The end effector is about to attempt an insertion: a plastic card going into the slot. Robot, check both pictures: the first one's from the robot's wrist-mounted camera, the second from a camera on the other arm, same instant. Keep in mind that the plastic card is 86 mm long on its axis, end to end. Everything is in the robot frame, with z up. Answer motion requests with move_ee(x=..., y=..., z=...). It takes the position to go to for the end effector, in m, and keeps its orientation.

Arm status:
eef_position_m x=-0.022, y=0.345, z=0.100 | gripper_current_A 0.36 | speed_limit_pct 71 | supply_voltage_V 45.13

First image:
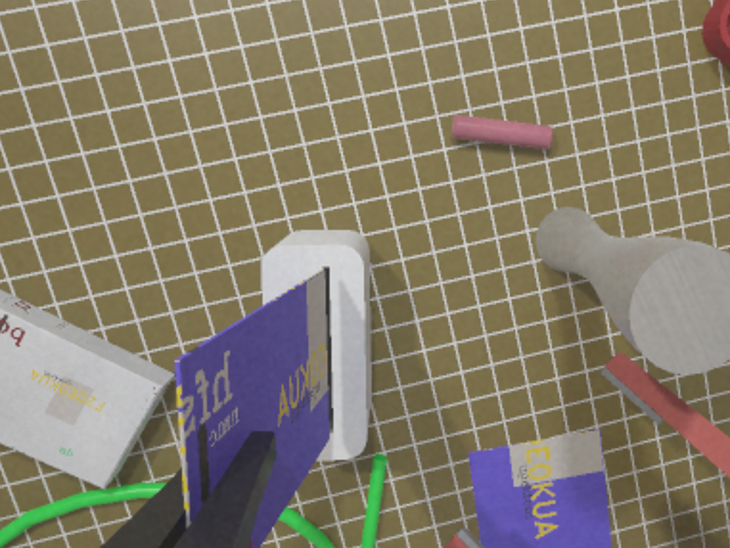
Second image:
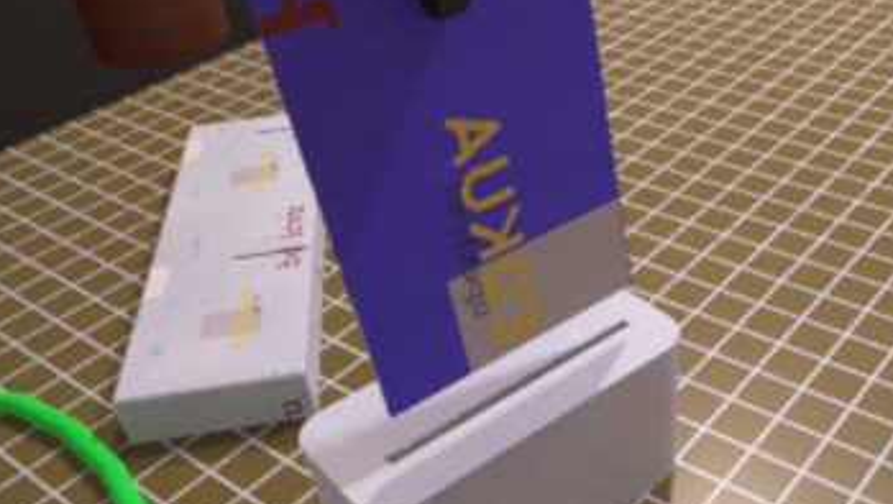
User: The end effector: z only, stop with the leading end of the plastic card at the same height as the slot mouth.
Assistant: move_ee(x=-0.022, y=0.345, z=0.091)
